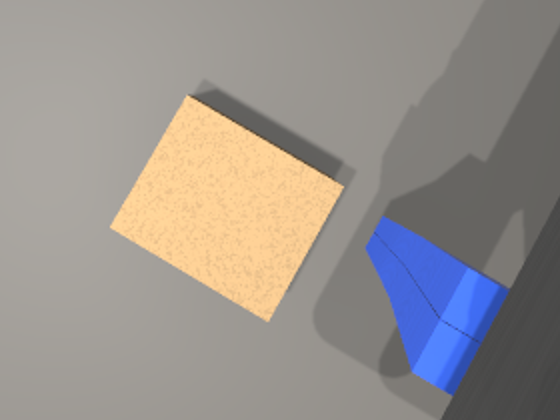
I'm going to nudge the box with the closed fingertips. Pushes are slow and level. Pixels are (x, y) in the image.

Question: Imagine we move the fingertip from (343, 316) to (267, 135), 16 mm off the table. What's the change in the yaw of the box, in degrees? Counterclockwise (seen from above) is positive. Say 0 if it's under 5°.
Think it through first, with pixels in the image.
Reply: In the image, it goes mostly up.
The center of mass is at (227, 199).
The push's line passes right of the center of mass.
Pushing up, right of the center of mass, turns it counterclockwise.
Answer: 35
